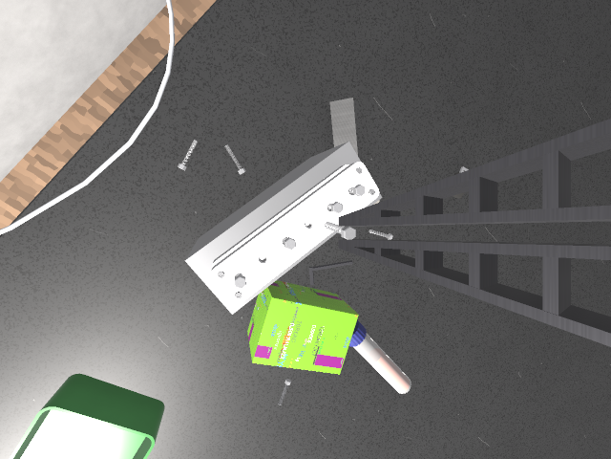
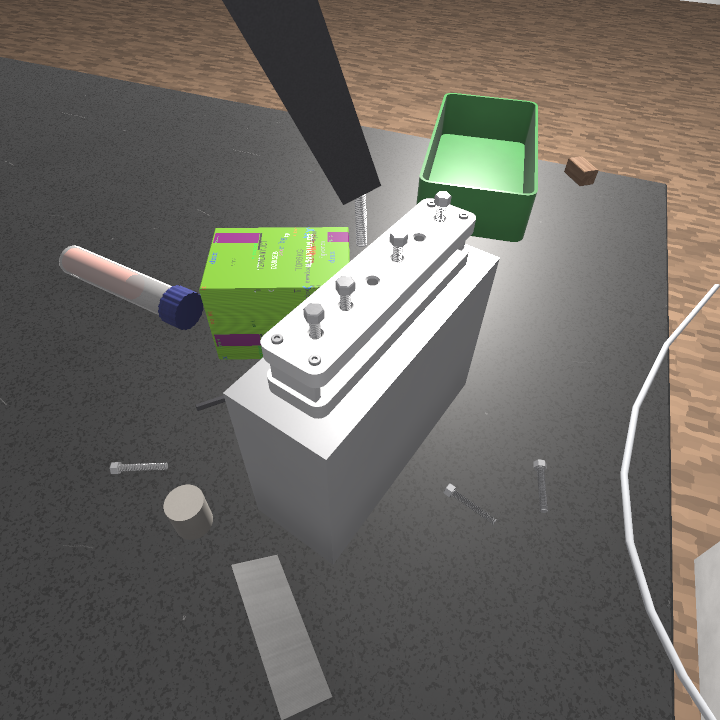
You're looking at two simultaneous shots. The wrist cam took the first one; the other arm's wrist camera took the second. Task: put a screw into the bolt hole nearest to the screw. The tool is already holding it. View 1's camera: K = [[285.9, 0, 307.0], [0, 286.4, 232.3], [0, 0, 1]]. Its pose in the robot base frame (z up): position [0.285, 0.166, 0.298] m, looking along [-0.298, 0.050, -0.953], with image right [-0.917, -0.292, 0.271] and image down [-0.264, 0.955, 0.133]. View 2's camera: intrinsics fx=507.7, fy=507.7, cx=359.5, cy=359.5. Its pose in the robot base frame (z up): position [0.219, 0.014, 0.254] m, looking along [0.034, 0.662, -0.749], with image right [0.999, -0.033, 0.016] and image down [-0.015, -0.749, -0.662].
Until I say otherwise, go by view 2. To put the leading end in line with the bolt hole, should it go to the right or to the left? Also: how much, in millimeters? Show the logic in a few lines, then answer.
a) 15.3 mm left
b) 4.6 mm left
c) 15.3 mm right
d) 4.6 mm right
Leading end at (361, 244), bolt hole at (372, 280)
Gap along the axis ≈ 19.1 mm
Pushed straight in, it lands at (360, 285)
Its miss has a component of 11.8 px to the left
Scale that way ≈ 2.56 px/mm
Offset = 11.8 / 2.56 = 4.6 mm
Answer: d
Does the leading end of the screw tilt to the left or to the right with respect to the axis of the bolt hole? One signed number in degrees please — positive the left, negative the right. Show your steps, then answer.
Leading end at (361, 244)
10 mm back along its center line: (360, 219)
If it were straight, that would be at (362, 220)
The difference has a component of 1.2 px to the left
At about 2.89 px/mm, that's 1.2 / 2.89 = 0.4 mm
Its tail end leans asin(0.4 / 10) = 2° that way, so its leading end points to the right
Answer: -2
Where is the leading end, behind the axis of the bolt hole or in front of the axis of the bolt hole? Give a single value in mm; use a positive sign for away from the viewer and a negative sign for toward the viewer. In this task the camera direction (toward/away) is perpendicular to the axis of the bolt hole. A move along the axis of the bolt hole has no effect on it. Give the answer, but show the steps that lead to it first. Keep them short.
View 2: leading end at (361, 244), bolt hole at (372, 280)
View 1: leading end at (327, 224), bolt hole at (309, 223)
Let g be the gap along the axis, d the offset away from view 2's camera, and s the offset to the right in view 2
s ≈ -4.6 mm
In view 2 it looks 12.8 mm out along the axis: 0.77 g + 0.64 d + 0.01 s = 12.8
In view 1 it looks -3.0 mm across the axis (down is positive): 1.0 d = -3.0
Solving: g = 19.2 mm, d = -3.0 mm
Answer: -3.0
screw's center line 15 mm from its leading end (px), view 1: (338, 228)
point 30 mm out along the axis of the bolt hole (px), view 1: (325, 229)
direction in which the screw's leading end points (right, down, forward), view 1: [-0.30, -0.17, 0.94]
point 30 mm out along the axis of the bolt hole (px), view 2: (375, 213)
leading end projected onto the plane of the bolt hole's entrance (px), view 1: (317, 221)
